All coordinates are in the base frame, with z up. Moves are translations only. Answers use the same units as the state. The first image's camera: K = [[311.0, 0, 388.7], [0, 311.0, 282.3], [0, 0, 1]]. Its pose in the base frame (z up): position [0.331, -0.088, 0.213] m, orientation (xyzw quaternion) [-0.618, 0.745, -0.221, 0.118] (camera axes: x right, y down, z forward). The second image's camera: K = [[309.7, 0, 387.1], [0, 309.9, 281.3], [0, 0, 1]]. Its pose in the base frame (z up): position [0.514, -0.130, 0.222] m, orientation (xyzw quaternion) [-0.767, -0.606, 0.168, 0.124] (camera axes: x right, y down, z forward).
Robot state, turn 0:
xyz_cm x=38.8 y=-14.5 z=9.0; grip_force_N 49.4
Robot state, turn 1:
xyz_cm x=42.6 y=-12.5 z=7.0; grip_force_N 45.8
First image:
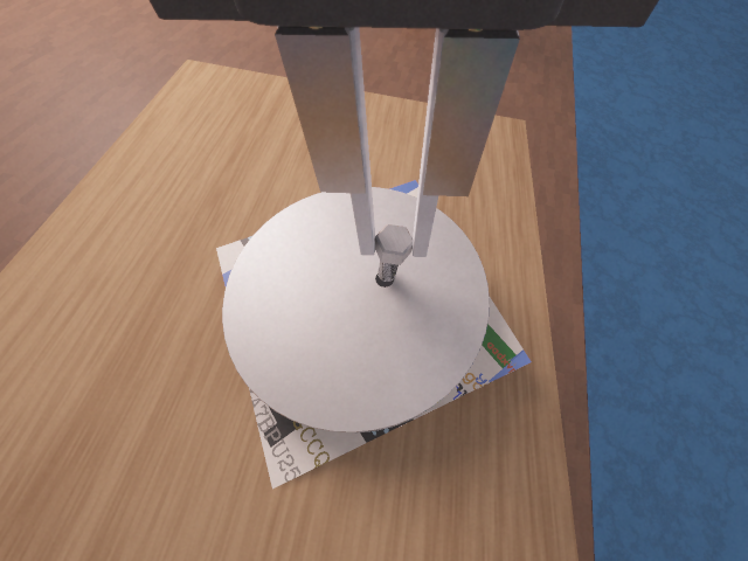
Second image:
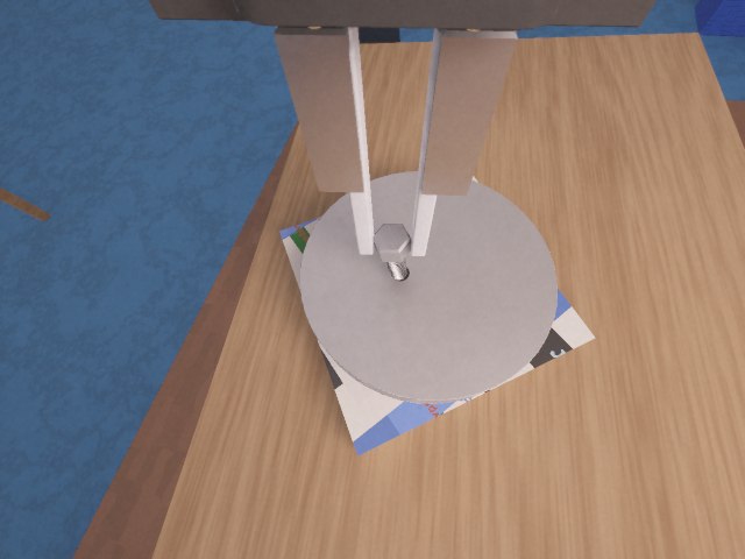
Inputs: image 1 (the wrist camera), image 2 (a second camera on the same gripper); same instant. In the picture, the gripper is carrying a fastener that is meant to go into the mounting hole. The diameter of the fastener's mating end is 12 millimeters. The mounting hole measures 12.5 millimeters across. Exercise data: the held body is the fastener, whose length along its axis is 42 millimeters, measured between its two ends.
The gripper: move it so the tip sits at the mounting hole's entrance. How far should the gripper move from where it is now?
x=-0.1 y=0.1 z=-0.4
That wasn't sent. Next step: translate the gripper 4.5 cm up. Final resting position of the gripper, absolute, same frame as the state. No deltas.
x=42.6 y=-12.5 z=11.5
